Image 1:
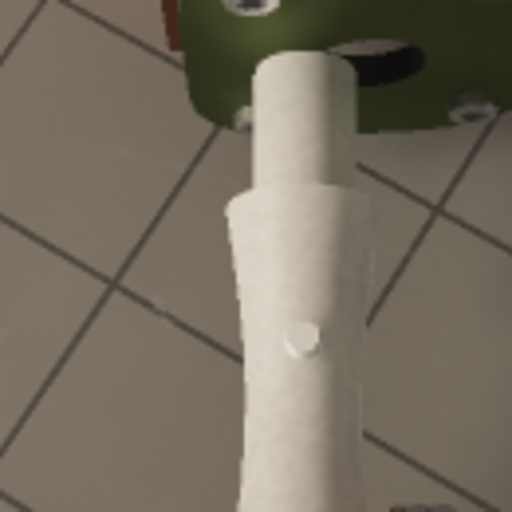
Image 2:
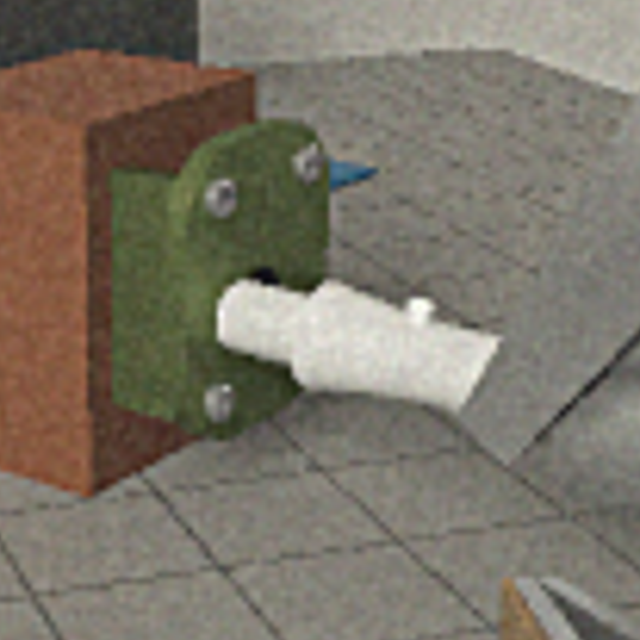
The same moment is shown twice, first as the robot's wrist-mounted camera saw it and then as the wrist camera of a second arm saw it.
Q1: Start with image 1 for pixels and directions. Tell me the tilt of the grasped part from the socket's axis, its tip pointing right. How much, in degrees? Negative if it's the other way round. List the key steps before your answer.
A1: Tip at (305, 70)
30 mm back along its center line: (303, 454)
If it were straight, that would be at (329, 454)
The difference has a component of 26.1 px left
At about 14.03 px/mm, that's 26.1 / 14.03 = 1.9 mm
Its tail end leans asin(1.9 / 30) = 4° that way, so its tip points right
Answer: 4

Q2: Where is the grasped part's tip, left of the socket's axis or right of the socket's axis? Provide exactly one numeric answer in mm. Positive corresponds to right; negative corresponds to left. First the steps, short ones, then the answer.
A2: Tip at (305, 70), socket at (368, 63)
Gap along the axis ≈ 0.3 mm
Pushed straight in, it lands at (305, 66)
Its miss has a component of 63.6 px left
Scale that way ≈ 13.1 px/mm
Offset = 63.6 / 13.1 = 4.9 mm
Answer: -4.9
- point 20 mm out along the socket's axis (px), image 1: (387, 313)
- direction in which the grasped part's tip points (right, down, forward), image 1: [0.03, -0.94, 0.34]
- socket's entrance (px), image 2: (259, 304)
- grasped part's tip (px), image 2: (237, 314)
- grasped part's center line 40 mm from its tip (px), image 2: (571, 398)
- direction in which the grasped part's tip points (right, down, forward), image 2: [-0.72, -0.19, 0.67]
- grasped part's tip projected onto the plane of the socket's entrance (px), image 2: (234, 314)
